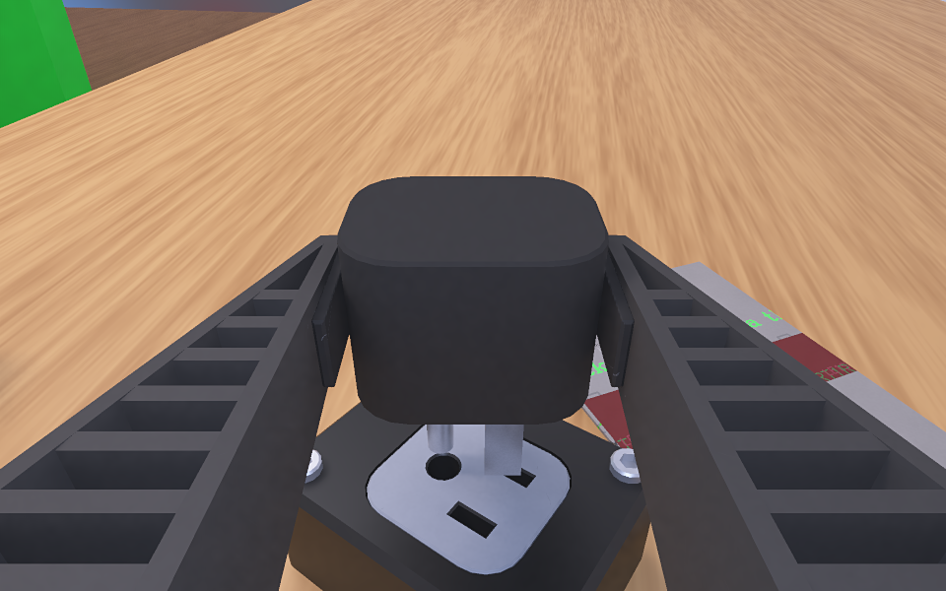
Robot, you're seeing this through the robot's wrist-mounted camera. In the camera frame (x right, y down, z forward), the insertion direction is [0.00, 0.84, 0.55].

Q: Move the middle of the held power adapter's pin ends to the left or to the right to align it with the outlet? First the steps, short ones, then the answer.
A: Tip at x=473, y=445, outlet at x=469, y=480
Gap along the axis ≈ 4.0 mm
Pushed straight in, it lands at x=473, y=460
Its miss has a component of 3.8 px to the right
Scale that way ≈ 5.45 px/mm
Offset = 3.8 / 5.45 = 0.7 mm
Answer: Left

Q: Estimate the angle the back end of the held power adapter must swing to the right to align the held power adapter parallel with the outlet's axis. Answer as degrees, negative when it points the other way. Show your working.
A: Tip at x=473, y=445
30 mm back along its center line: x=473, y=311
If it were straight, that would be at x=473, y=311
The difference has a component of 0.0 px to the right
At about 6.39 px/mm, that's 0.0 / 6.39 = 0.0 mm
Its back end leans asin(0.0 / 30) = 0° that way
Answer: 0

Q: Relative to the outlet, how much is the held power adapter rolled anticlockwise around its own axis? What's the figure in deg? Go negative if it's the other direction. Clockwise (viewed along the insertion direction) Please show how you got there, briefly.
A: Across its tip, its midline runs from x=428, y=445 to x=517, y=445
Matched to the outlet, that would run from x=437, y=426 to x=510, y=466
So it's rolled about 36° anticlockwise
Answer: 36

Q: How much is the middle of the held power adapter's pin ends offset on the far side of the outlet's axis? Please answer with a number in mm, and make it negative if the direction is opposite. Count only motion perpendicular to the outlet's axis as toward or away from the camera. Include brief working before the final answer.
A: Tip at x=473, y=445, outlet at x=469, y=480
Gap along the axis ≈ 4.0 mm
Pushed straight in, it lands at x=473, y=460
Its miss has a component of 19.9 px further from the camera
Scale that way ≈ 4.27 px/mm
Offset = 19.9 / 4.27 = 4.7 mm
Answer: 4.7

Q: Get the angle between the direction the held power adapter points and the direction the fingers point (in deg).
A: 90

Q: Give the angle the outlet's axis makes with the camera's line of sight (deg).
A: 40

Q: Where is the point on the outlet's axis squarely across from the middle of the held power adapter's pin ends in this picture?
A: x=469, y=465
